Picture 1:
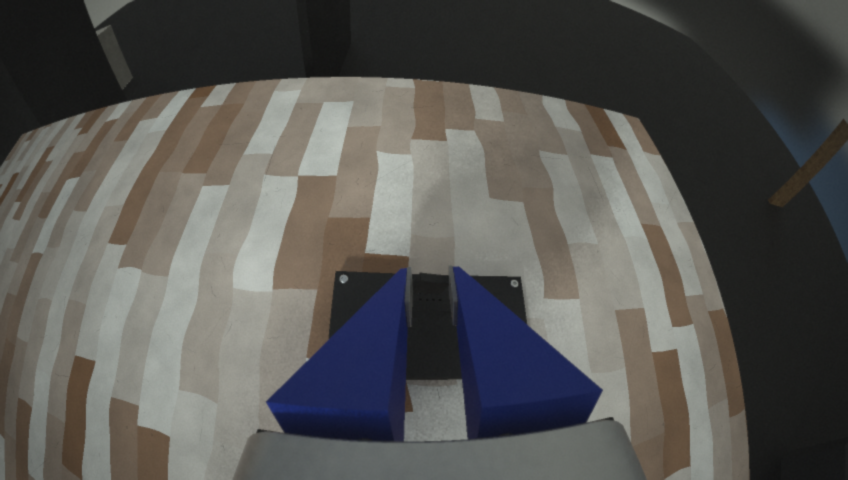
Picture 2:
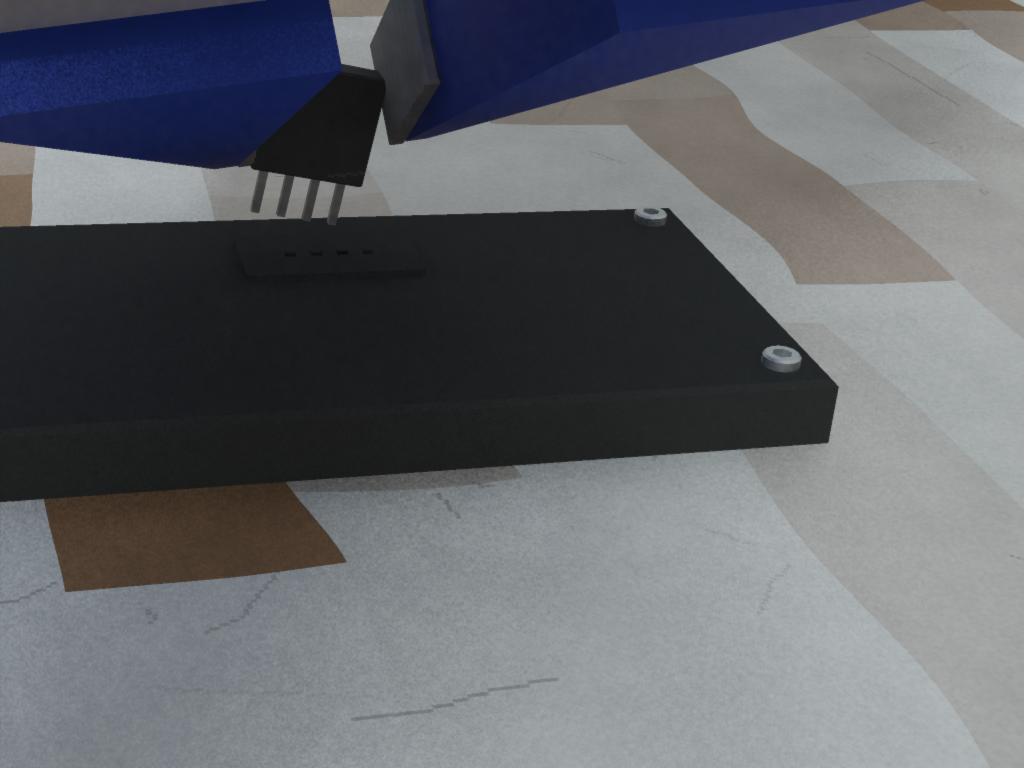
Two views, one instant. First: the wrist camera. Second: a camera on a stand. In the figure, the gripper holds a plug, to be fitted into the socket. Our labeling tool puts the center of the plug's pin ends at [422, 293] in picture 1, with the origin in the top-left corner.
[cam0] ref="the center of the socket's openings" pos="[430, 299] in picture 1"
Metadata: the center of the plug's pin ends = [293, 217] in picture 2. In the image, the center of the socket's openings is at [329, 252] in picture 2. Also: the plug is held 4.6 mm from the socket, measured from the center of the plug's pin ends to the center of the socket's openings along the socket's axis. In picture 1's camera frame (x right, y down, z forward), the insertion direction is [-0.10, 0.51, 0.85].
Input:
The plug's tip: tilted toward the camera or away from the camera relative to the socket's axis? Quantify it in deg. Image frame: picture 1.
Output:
toward, 3 deg
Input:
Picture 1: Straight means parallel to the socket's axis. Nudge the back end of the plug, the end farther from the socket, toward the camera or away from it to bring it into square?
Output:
Toward the camera
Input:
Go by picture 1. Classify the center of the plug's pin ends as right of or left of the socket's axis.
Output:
left
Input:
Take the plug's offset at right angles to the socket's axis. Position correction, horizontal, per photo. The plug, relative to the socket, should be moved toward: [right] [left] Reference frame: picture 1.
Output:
Right
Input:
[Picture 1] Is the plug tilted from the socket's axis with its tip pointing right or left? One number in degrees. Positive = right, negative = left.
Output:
-11
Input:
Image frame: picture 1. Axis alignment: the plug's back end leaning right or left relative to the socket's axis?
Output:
right
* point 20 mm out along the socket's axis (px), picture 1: [434, 285]
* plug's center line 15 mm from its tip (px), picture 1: [431, 283]
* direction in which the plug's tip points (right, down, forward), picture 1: [-0.29, 0.50, 0.82]
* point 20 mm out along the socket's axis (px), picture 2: [333, 109]
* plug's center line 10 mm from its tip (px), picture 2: [309, 146]
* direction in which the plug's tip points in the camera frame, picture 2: [-0.27, 0.88, 0.38]
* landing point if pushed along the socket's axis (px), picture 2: [292, 249]
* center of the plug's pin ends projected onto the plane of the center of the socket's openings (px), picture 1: [421, 297]
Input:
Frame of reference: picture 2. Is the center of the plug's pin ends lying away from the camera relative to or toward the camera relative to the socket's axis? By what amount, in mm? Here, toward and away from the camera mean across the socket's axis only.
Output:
away, 1 mm
